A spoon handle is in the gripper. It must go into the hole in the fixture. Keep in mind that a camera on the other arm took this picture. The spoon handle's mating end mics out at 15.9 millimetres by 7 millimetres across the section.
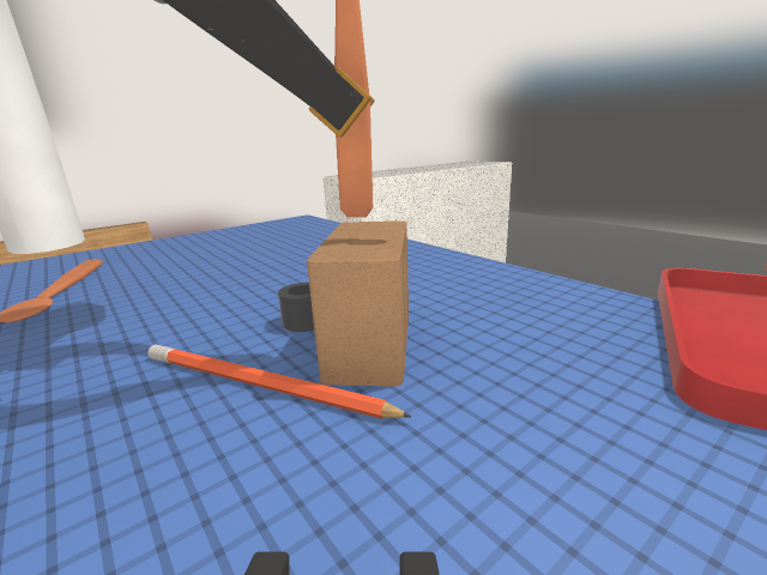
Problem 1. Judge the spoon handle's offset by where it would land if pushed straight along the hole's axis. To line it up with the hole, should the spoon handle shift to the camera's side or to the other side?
the camera's side

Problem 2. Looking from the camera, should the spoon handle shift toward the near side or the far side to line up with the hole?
Near side

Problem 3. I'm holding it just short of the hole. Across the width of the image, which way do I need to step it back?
To the right.
